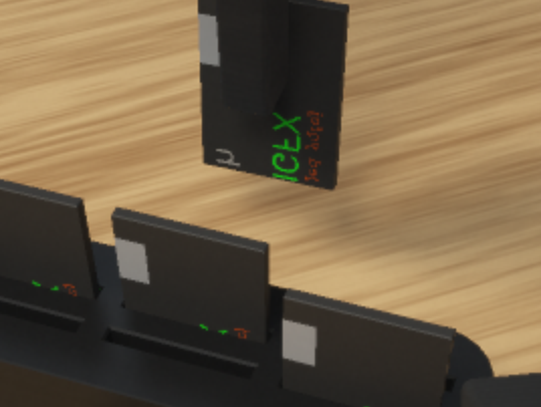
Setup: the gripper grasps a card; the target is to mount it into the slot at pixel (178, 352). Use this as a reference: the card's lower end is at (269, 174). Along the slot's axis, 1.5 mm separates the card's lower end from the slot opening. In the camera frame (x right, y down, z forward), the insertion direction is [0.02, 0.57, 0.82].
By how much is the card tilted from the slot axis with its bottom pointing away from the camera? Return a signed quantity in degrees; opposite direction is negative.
-7

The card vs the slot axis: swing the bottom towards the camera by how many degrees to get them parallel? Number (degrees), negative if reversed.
-7

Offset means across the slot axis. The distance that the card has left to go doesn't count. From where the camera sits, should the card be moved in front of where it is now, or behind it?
in front

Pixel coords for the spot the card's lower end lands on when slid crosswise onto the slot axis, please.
(178, 345)

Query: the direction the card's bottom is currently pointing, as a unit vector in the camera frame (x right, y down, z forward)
[0.00, 0.67, 0.74]

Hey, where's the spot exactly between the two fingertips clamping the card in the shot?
(270, 62)

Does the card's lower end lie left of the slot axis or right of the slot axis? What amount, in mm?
16.3 mm right

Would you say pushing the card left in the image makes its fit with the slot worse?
No

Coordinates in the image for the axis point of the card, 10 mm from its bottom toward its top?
(270, 123)

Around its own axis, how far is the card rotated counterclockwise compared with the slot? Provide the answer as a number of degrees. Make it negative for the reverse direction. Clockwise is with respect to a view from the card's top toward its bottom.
0

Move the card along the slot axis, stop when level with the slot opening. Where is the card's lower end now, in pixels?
(269, 181)

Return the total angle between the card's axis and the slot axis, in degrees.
8
